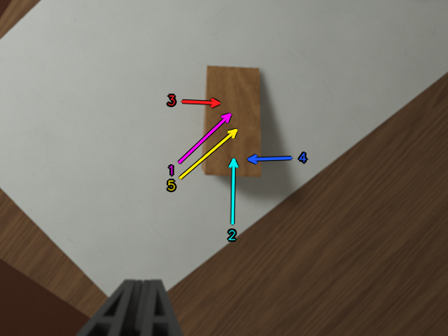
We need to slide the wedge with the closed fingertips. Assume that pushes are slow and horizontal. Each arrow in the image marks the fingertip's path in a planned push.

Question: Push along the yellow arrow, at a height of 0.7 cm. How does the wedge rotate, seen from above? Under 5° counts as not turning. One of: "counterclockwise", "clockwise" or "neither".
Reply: counterclockwise
